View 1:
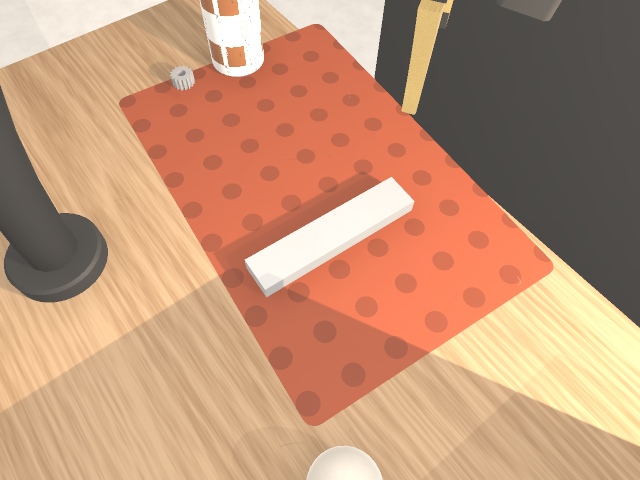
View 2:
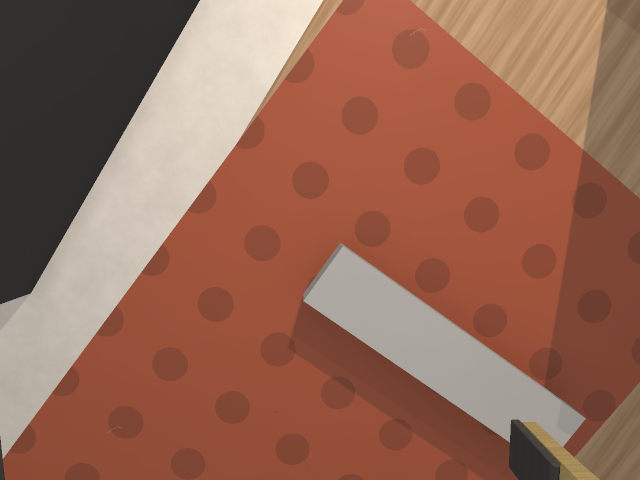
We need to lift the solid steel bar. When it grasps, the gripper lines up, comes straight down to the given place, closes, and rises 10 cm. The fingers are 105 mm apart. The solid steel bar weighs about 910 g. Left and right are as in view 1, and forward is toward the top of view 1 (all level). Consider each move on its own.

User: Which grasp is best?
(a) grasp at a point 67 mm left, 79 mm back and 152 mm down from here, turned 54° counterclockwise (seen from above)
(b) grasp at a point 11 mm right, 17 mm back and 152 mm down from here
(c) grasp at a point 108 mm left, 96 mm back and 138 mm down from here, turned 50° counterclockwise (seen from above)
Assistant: (a)
